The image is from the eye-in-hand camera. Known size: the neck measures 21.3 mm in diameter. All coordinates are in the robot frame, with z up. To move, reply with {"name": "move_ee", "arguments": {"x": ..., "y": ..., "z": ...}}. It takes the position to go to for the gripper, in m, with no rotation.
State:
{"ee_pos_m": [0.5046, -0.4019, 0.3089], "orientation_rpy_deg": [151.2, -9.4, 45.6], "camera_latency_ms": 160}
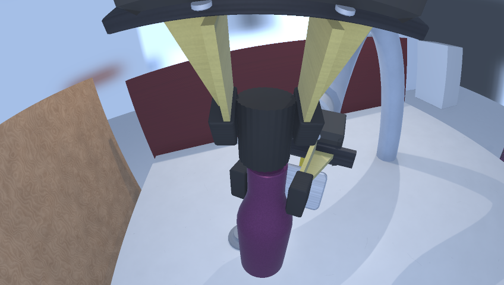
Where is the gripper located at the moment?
[0.5046, -0.4019, 0.3089]
